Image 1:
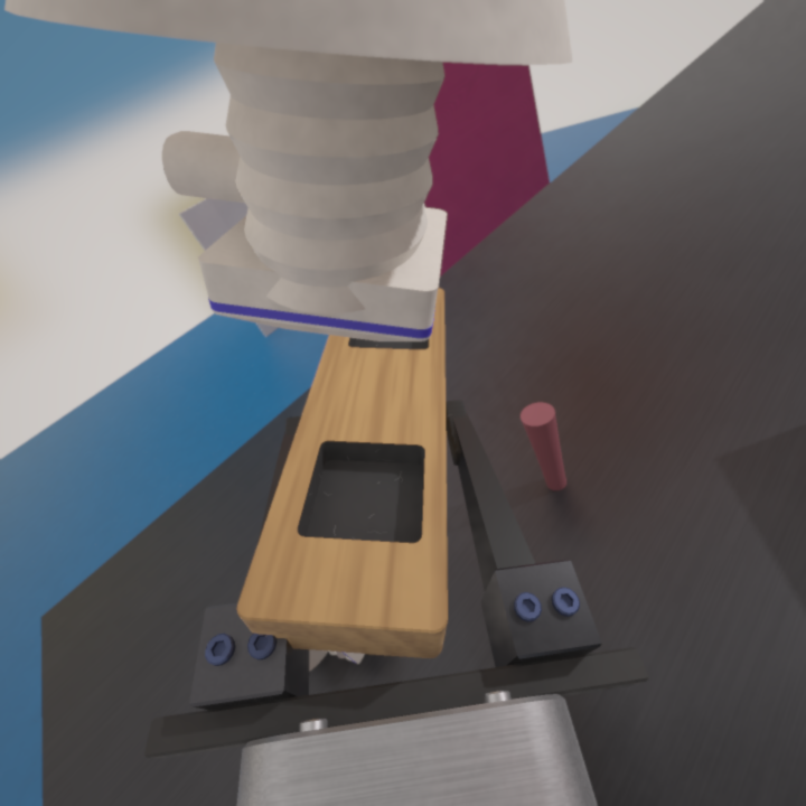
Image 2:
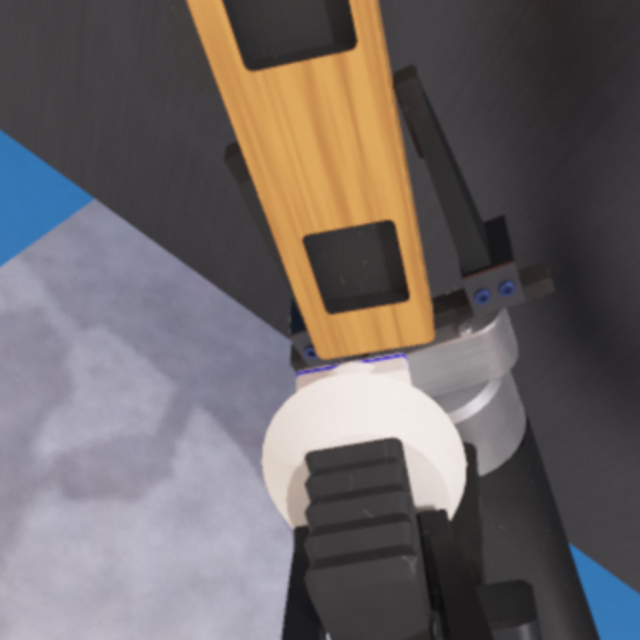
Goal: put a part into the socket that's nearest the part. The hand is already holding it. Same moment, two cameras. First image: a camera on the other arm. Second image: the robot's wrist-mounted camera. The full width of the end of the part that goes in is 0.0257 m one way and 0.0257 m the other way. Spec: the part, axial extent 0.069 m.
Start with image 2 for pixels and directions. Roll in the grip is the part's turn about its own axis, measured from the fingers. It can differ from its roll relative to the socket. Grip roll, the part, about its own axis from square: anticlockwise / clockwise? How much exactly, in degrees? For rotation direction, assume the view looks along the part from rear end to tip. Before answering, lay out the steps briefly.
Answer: Across its tip, its midline runs from (332, 396) to (387, 386)
Square in the fingers, that would run from (331, 393) to (387, 388)
So it's rolled about 6° anticlockwise
=> anticlockwise, 6°
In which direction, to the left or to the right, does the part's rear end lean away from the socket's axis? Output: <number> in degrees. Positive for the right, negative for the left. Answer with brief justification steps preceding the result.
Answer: Tip at (359, 391)
50 mm back along its center line: (374, 553)
If it were straight, that would be at (355, 560)
The difference has a component of 18.9 px to the right
At about 5.04 px/mm, that's 18.9 / 5.04 = 3.7 mm
Its rear end leans asin(3.7 / 50) = 4° that way, so its tip points to the left
=> 4
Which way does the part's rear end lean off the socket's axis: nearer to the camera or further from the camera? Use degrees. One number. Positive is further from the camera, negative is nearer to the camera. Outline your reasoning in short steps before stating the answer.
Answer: Tip at (359, 391)
50 mm back along its center line: (374, 553)
If it were straight, that would be at (355, 560)
The difference has a component of 6.3 px nearer to the camera
At about 2.78 px/mm, that's 6.3 / 2.78 = 2.3 mm
Its rear end leans asin(2.3 / 50) = 3° that way, so its tip points further from the camera
=> -3
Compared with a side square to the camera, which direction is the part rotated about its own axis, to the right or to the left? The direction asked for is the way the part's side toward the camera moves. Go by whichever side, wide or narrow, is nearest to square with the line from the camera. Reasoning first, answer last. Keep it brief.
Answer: Across its tip, its midline runs from (332, 396) to (387, 386)
Square to the camera, that would run from (331, 393) to (387, 389)
So it's rolled about 7° to the left
=> left
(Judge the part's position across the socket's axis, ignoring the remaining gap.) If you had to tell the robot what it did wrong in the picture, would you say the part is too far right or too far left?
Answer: I'd say it's too far right.
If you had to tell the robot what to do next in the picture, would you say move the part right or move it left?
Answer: I'd say move it left.
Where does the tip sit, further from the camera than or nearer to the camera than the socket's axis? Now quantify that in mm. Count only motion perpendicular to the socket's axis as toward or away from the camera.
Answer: further, 3.0 mm
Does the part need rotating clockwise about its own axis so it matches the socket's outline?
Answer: no
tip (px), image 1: (343, 308)
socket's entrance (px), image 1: (366, 486)
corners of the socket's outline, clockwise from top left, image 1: (321, 440), (425, 445), (422, 544), (294, 536)
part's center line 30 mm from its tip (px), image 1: (337, 28)
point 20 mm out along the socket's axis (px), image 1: (359, 428)
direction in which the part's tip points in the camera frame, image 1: [-0.08, 0.73, 0.68]
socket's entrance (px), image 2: (358, 270)
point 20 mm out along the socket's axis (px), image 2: (356, 311)
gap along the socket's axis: 48.9 mm
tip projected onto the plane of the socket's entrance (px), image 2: (362, 279)
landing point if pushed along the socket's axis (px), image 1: (366, 498)
